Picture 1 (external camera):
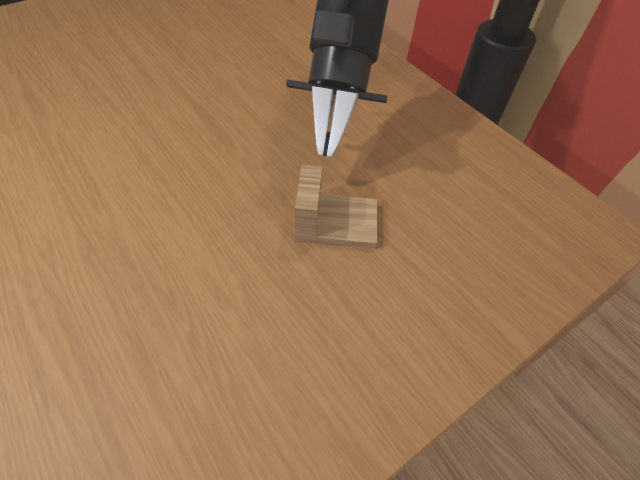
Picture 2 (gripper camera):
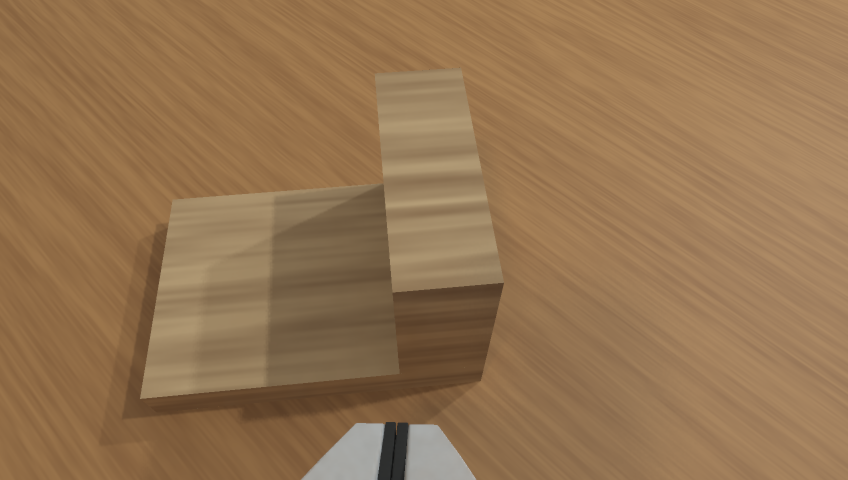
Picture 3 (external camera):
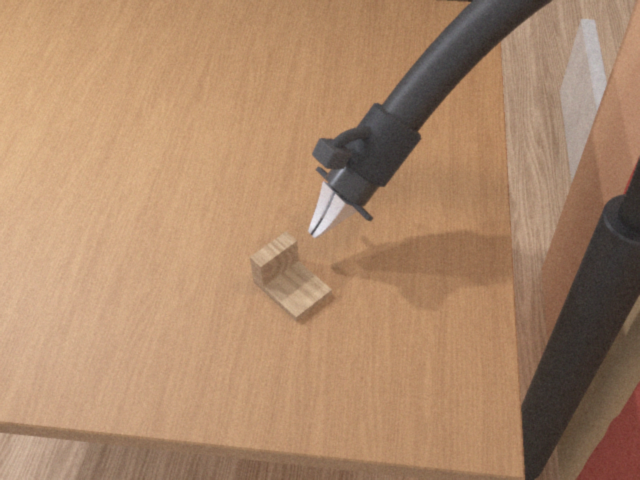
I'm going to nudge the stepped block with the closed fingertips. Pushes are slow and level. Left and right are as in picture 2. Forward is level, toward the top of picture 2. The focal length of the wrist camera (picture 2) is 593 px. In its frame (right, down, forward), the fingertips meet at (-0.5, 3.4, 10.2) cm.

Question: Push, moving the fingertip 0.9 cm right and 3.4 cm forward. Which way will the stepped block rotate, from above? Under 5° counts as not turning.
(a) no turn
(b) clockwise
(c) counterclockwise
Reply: c
